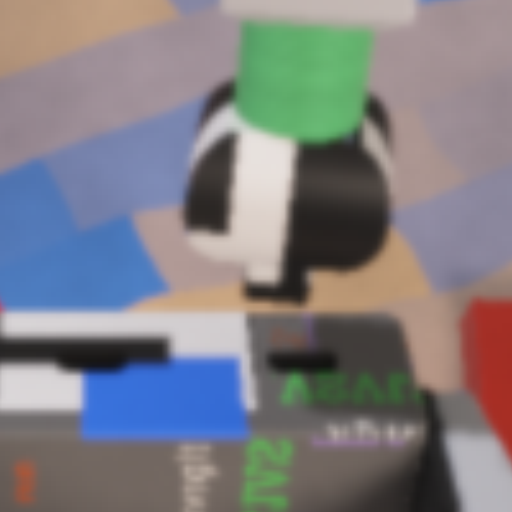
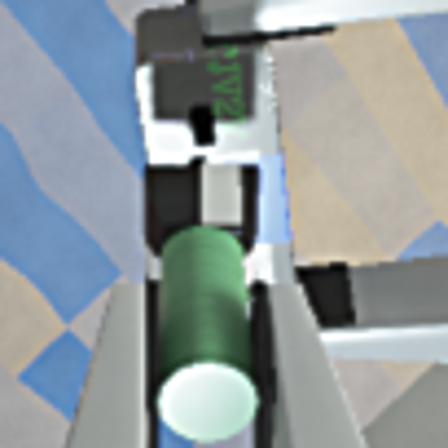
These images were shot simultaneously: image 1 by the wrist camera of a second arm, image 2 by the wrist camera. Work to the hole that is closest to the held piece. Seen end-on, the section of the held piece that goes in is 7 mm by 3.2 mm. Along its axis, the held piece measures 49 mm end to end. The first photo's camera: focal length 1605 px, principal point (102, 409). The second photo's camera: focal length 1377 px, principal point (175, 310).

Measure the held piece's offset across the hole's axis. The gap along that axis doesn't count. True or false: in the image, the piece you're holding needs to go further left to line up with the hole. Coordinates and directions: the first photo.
False

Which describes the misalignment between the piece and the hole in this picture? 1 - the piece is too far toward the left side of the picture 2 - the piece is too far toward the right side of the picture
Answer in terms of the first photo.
1

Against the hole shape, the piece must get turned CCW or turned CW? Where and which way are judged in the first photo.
CCW

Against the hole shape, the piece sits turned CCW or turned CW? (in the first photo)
CW

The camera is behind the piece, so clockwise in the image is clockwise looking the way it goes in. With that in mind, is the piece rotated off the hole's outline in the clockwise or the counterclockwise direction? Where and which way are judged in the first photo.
It's rotated off in the clockwise direction.
